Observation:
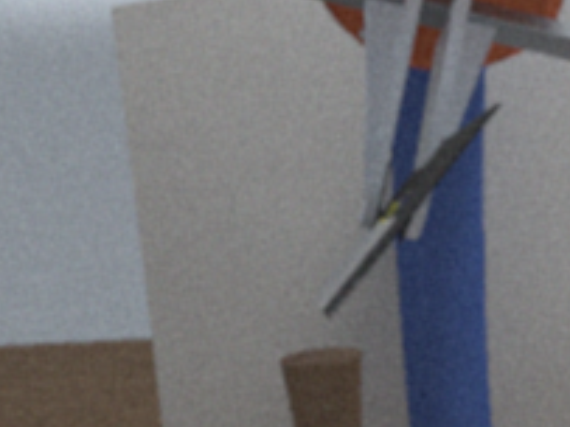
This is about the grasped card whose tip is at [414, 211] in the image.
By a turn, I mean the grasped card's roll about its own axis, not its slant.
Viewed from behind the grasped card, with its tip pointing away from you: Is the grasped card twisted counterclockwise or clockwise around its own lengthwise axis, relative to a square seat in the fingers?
Counterclockwise

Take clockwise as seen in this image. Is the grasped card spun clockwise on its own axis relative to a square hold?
Yes

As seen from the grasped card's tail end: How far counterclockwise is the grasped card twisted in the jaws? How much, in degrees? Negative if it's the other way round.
+25.3

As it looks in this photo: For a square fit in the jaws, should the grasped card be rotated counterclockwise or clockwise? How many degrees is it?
Counterclockwise, 25.3 degrees
